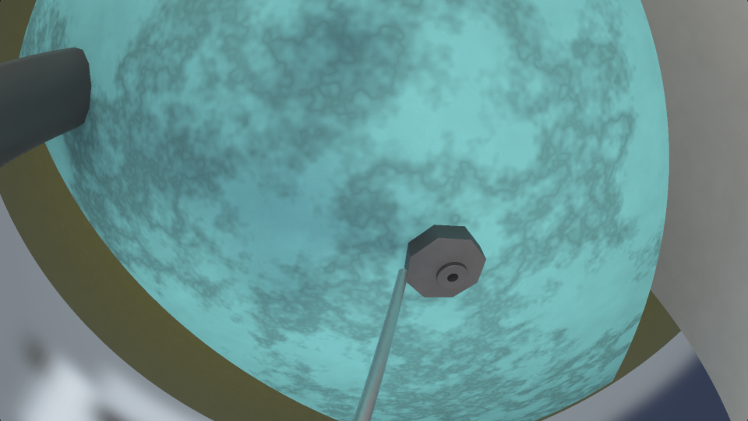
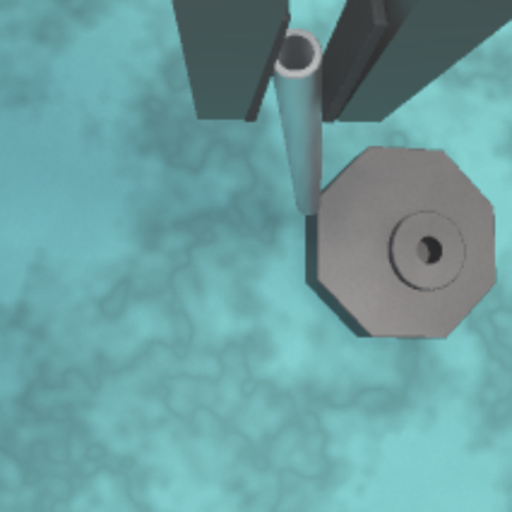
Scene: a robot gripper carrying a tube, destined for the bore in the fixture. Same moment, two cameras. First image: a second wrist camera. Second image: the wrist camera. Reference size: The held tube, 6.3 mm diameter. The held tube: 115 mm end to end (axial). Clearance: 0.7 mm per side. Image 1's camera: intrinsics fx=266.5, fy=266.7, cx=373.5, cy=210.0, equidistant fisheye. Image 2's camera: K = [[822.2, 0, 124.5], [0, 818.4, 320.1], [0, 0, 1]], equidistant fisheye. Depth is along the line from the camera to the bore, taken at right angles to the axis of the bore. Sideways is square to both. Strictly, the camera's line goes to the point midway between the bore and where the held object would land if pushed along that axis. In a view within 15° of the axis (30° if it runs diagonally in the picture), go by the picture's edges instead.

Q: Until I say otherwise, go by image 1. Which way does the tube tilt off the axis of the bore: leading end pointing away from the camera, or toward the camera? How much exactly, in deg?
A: away, 4 deg
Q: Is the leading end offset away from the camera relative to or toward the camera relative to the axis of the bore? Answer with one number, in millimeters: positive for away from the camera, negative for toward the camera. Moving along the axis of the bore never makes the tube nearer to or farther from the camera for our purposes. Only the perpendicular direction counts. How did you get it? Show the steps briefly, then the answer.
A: Image 1: leading end at (403, 272), bore at (452, 277)
Image 2: leading end at (308, 203), bore at (429, 250)
Let g be the gap along the axis, d the offset away from image 1's camera, and s the offset to the right in image 1
s ≈ -29.8 mm
In image 1 it looks -11.6 mm out along the axis: 0.71 g + 0.7 d + 0.08 s = -11.6
In image 2 it looks -18.8 mm across the axis (down is positive): 1.0 d - 0.08 s = -18.8
Solving: g = 7.9 mm, d = -21.2 mm
So: -21.2
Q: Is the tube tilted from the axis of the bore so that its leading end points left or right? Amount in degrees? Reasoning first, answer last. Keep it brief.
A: Leading end at (403, 272)
50 mm back along its center line: (385, 340)
If it were straight, that would be at (409, 343)
The difference has a component of 22.4 px left
At about 2.16 px/mm, that's 22.4 / 2.16 = 10.4 mm
Its rear end leans asin(10.4 / 50) = 12° that way, so its leading end points right
So: right, 12 deg
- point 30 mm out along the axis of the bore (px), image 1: (462, 312)
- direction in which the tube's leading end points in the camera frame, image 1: [0.24, -0.45, 0.86]
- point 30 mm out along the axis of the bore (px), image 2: (473, 239)
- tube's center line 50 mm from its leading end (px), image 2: (305, 163)
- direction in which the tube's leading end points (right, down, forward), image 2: [0.23, 0.01, 0.97]
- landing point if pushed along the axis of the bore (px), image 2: (302, 207)
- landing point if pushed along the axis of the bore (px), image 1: (402, 264)
